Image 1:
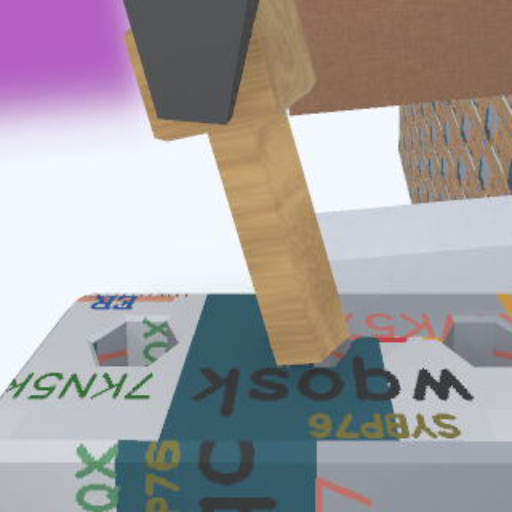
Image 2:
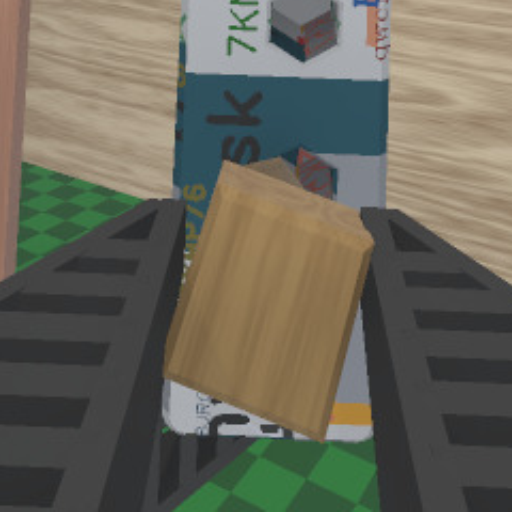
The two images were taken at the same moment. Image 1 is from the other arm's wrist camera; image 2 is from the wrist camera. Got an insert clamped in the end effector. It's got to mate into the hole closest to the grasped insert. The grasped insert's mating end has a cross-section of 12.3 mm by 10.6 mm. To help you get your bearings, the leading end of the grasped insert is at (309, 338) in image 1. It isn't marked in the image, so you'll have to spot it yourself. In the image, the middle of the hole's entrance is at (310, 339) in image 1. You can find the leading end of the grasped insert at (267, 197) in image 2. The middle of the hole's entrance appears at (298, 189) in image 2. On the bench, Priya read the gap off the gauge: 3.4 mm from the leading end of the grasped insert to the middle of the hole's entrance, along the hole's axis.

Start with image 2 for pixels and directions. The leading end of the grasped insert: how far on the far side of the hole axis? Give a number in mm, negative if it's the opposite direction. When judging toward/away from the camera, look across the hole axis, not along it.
-0.4
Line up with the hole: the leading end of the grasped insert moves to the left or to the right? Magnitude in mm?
right, 5.0 mm
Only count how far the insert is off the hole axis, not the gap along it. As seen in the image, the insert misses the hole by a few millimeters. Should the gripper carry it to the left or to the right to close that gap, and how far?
To the right, 5.0 mm
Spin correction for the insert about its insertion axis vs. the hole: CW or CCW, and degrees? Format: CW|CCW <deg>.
CCW 17
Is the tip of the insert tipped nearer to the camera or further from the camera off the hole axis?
further
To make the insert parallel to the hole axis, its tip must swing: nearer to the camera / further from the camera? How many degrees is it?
nearer, 15°
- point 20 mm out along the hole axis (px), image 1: (310, 212)
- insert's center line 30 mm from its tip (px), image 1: (250, 138)
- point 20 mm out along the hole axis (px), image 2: (300, 264)
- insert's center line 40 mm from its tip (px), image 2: (267, 280)
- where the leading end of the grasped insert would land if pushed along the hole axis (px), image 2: (267, 187)
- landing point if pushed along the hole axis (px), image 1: (309, 360)
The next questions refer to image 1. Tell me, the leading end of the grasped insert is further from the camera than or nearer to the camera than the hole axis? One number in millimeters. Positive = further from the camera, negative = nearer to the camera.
-5.1
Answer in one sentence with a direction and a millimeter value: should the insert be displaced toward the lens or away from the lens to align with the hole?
It should be displaced 5.1 mm away from the lens.
